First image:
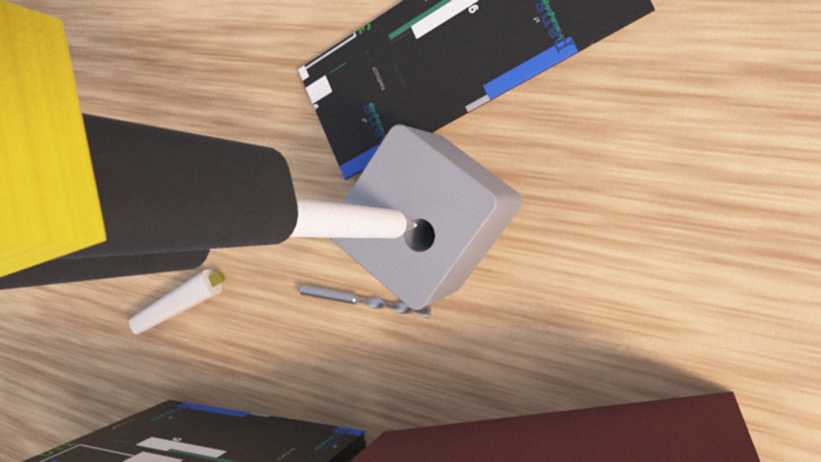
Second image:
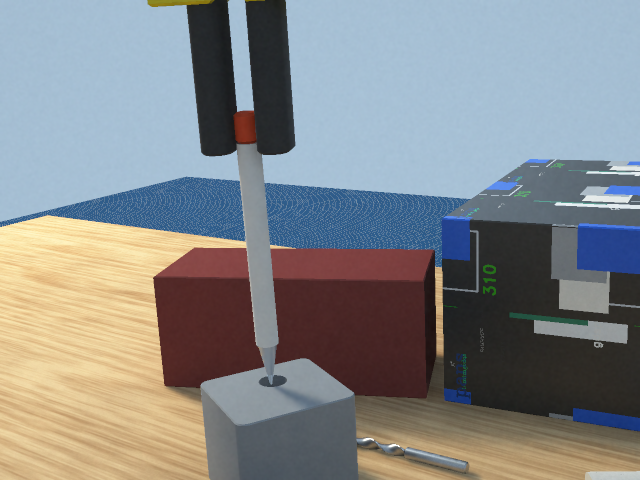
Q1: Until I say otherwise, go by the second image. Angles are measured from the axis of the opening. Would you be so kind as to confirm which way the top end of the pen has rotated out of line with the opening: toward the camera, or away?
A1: Toward
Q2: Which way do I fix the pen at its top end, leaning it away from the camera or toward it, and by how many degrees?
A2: Away from the camera, 4.1°
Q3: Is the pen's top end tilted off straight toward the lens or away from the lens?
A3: Toward the lens, 4.1 degrees.
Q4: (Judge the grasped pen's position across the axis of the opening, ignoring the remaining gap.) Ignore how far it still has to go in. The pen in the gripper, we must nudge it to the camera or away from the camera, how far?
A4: Away from the camera, 3.4 mm.
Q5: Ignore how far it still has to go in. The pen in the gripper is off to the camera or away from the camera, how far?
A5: To the camera, 3.4 mm.
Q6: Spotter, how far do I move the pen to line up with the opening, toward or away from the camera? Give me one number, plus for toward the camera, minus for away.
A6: -3.4 mm
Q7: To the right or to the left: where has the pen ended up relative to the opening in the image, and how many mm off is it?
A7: To the left, 0.7 mm
